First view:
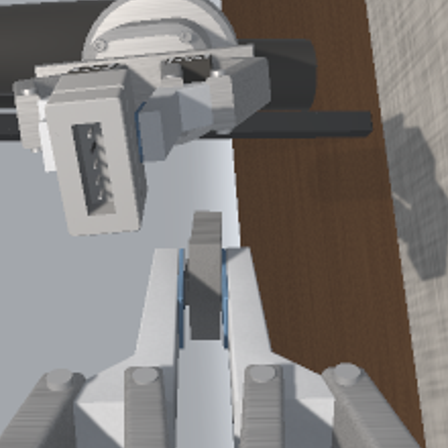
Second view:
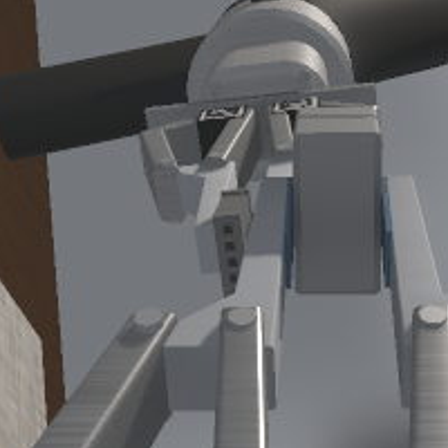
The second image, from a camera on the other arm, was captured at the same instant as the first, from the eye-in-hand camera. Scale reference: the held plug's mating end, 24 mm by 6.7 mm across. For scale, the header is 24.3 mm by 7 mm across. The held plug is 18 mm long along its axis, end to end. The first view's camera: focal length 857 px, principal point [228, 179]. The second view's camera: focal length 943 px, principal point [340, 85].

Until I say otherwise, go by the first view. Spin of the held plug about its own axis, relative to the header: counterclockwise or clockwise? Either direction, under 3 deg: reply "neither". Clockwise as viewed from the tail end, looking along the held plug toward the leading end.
Clockwise

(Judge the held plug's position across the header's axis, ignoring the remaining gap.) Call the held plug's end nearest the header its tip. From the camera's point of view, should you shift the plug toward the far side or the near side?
The near side

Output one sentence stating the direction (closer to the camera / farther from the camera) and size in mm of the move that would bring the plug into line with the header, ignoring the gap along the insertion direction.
Move it 14.7 mm closer to the camera.

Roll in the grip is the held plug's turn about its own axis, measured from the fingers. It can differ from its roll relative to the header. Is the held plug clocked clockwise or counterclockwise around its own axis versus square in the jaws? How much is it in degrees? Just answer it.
0 deg

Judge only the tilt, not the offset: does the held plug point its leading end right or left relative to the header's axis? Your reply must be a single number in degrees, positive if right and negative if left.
2
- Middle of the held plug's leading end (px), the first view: [208, 254]
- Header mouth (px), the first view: [93, 170]
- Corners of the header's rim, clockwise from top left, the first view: [70, 125], [100, 122], [115, 213], [87, 216]
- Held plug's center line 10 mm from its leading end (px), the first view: [206, 275]
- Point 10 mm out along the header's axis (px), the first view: [88, 187]
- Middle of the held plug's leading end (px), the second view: [232, 262]
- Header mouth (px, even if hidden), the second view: [337, 181]
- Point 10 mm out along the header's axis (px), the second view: [337, 168]
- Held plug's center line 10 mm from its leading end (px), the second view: [237, 246]
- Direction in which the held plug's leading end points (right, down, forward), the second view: [-0.03, 0.21, -0.98]
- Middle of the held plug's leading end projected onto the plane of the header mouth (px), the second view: [229, 273]
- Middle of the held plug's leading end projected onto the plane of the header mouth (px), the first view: [208, 241]

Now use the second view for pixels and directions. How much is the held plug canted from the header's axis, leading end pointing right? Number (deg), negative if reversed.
-2

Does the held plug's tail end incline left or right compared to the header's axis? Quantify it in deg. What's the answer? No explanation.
2 deg right

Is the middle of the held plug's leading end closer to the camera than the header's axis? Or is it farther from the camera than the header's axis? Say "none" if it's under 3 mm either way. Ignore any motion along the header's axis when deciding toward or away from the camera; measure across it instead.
Farther
